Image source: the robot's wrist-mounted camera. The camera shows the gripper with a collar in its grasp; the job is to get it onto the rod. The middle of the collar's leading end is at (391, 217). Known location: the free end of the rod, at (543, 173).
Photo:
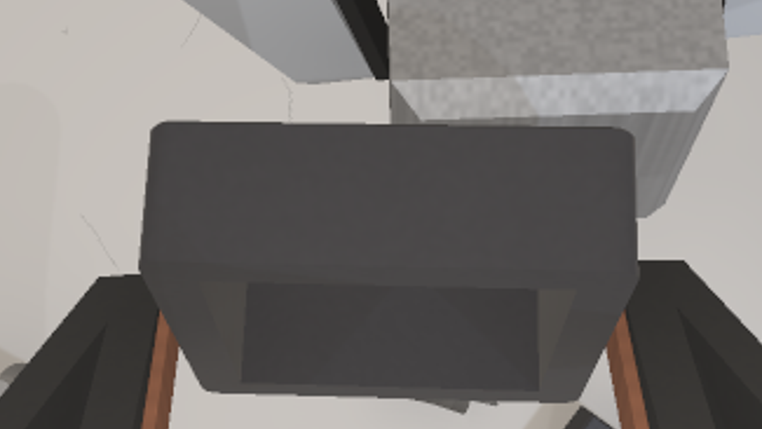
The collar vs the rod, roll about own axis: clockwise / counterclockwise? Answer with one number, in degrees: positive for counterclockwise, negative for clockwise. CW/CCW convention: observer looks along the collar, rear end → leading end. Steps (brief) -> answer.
Across its leading end, its midline runs from (184, 213) to (602, 221)
Matched to the rod, that would run from (184, 213) to (602, 221)
So it's rolled about 0°
Answer: 0
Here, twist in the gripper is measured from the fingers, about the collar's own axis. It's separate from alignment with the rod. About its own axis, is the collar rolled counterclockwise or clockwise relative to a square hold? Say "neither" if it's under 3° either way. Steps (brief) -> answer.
Across its leading end, its midline runs from (184, 213) to (602, 221)
Square in the fingers, that would run from (184, 213) to (602, 221)
So it's rolled about 0°
Answer: neither
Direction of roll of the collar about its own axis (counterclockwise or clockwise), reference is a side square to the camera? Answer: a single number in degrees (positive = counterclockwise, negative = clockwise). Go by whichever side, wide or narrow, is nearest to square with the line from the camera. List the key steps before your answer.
Across its leading end, its midline runs from (184, 213) to (602, 221)
Square to the camera, that would run from (183, 212) to (602, 223)
So it's rolled about 1° counterclockwise
Answer: 1
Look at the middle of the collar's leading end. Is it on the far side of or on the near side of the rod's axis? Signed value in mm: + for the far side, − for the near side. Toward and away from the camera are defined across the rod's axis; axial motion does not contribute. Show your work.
Leading end at (391, 217), rod at (543, 173)
Gap along the axis ≈ 4.4 mm
Pushed straight on, it lands at (389, 161)
Its miss has a component of 20.9 px to the near side
Scale that way ≈ 5.73 px/mm
Offset = 20.9 / 5.73 = 3.6 mm
Answer: -3.6
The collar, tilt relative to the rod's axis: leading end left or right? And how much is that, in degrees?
3° right
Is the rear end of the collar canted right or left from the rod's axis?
Left
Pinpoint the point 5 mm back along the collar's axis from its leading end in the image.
(389, 282)
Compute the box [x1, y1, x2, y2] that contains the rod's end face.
[417, 110, 695, 224]
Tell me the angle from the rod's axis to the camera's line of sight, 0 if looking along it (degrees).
66
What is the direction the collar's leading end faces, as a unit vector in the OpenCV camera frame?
[0.05, -0.96, 0.29]
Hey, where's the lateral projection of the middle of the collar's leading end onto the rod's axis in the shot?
(546, 228)
